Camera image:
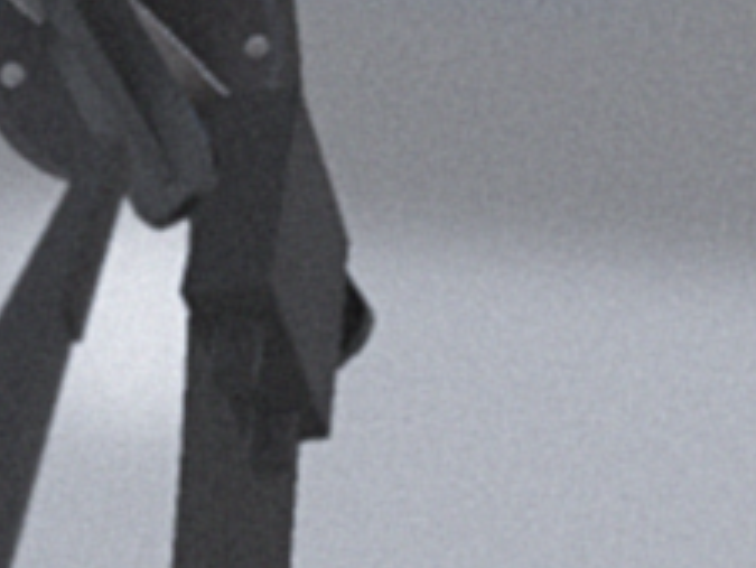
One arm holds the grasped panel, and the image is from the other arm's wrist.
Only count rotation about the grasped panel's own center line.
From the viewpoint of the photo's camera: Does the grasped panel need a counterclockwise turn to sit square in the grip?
yes
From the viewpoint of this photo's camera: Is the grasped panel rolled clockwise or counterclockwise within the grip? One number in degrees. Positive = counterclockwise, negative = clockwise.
-24
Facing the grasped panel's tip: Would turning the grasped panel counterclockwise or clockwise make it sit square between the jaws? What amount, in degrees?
counterclockwise, 24°
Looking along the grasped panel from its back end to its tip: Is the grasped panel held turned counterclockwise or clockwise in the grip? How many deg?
counterclockwise, 24°
